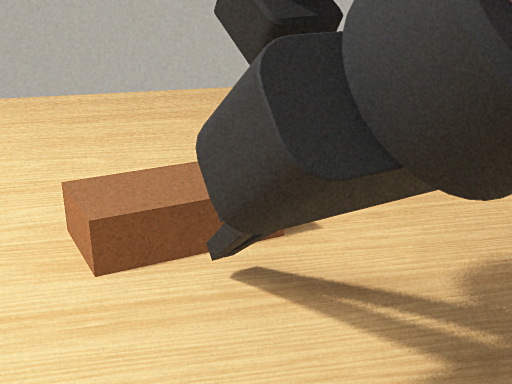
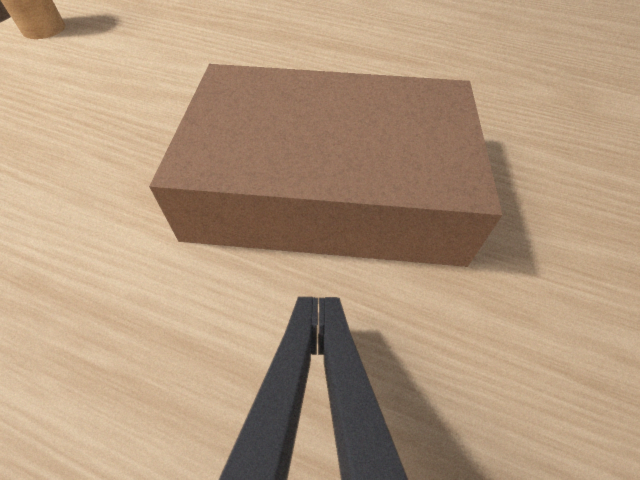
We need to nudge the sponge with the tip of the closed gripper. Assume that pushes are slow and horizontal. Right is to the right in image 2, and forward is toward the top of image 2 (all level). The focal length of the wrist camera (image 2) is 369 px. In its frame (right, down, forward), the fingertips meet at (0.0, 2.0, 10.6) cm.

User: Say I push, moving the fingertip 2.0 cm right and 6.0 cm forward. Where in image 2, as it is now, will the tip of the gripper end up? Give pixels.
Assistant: (370, 163)

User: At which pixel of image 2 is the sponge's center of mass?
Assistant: (329, 158)

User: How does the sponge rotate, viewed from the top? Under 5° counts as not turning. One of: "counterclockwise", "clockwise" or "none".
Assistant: counterclockwise

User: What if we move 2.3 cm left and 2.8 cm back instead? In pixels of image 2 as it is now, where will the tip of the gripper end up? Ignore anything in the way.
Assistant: (221, 416)

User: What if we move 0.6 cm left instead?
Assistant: (298, 311)
